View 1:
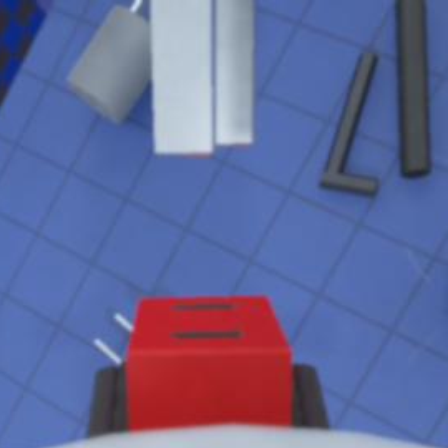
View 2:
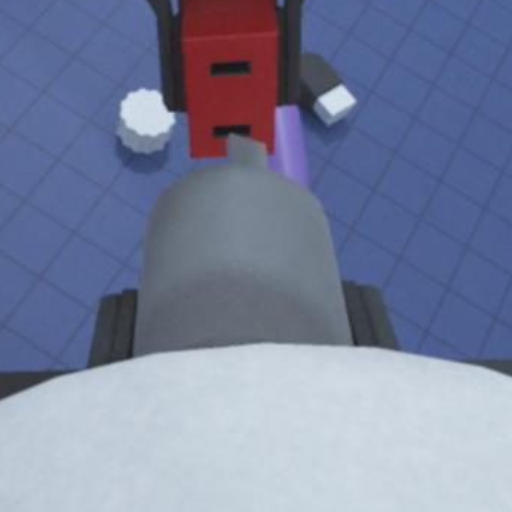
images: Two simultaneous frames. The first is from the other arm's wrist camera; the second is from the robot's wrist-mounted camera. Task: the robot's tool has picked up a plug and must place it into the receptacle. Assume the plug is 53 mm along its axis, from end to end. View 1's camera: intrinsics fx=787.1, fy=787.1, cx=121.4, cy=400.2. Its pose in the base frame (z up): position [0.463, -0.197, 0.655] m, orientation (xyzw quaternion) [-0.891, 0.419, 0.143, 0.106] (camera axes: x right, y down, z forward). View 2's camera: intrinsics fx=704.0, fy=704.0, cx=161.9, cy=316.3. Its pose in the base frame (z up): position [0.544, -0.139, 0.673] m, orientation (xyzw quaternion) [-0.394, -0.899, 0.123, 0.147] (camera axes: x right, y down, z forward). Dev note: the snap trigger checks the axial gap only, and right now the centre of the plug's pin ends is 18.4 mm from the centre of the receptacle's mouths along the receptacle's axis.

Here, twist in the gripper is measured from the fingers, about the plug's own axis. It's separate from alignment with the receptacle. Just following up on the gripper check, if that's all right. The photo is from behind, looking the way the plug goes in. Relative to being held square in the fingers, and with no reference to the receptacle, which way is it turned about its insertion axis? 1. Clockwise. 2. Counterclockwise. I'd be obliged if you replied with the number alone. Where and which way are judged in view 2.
1

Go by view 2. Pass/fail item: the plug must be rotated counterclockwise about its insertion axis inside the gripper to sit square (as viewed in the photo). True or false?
True

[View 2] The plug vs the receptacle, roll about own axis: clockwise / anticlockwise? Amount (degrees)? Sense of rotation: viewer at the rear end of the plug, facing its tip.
clockwise, 23°

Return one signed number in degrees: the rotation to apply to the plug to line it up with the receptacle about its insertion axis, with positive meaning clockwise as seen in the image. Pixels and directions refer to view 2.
-23

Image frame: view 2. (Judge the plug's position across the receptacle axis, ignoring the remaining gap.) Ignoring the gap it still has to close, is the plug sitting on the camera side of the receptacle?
No

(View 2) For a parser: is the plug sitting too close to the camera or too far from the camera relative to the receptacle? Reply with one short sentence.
It is too far from the camera.

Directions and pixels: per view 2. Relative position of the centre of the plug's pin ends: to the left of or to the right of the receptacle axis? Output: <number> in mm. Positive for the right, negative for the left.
-0.5

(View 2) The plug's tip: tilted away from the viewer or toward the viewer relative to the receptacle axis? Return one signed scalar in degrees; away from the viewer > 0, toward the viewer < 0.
1
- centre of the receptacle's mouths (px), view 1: (205, 319)
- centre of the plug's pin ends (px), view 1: (207, 150)
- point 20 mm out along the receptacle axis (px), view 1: (204, 136)
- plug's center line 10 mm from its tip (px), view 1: (207, 52)
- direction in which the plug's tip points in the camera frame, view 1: [0.05, 0.93, 0.36]
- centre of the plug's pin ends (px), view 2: (231, 172)
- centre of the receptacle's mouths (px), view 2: (231, 101)
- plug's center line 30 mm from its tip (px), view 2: (237, 289)
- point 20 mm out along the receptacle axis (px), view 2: (233, 160)
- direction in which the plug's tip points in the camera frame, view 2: [0.04, -0.70, 0.72]
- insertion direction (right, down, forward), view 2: [0.04, -0.71, 0.70]
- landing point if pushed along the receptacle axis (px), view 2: (229, 117)
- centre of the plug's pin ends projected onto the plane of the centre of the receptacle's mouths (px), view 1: (208, 312)
